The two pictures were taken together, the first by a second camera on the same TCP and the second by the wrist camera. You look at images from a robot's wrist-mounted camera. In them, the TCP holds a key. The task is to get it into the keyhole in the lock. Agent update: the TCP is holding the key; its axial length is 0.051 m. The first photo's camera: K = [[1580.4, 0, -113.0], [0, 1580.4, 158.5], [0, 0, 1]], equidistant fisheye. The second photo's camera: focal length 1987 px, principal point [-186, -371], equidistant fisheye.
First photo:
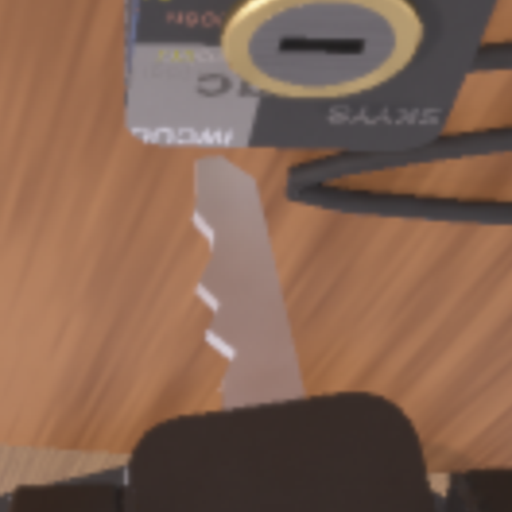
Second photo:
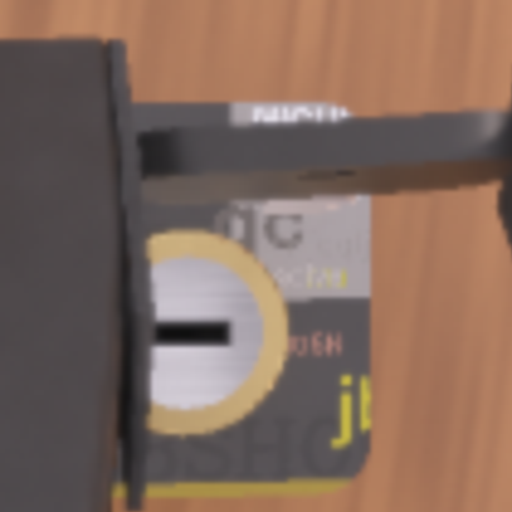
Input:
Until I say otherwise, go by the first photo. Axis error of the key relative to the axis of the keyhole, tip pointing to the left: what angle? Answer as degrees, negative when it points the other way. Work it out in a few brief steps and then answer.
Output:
Tip at [208, 162]
30 mm back along its center line: [272, 459]
If it were straight, that would be at [216, 464]
The difference has a component of 55.7 px to the right
At about 11.58 px/mm, that's 55.7 / 11.58 = 4.8 mm
Its rear end leans asin(4.8 / 30) = 9° that way, so its tip points to the left
Answer: 9
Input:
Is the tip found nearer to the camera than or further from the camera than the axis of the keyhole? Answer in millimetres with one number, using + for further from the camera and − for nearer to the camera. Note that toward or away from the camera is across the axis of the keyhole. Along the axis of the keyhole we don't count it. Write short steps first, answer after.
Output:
Tip at [208, 162], keyhole at [322, 45]
Gap along the axis ≈ 6.1 mm
Pushed straight in, it lands at [205, 108]
Its miss has a component of 54.6 px further from the camera
Scale that way ≈ 5.89 px/mm
Offset = 54.6 / 5.89 = 9.3 mm
Answer: 9.3
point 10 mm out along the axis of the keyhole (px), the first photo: [330, 139]
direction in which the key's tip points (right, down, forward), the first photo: [-0.09, -0.85, 0.52]
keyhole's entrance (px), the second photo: [187, 332]
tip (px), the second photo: [306, 202]
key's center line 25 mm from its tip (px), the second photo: [316, 178]
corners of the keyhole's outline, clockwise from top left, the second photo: [142, 320], [231, 319], [231, 345], [142, 346]
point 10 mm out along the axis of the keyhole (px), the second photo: [203, 330]
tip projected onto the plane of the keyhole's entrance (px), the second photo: [293, 208]
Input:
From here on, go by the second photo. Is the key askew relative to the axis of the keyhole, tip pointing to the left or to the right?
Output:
right
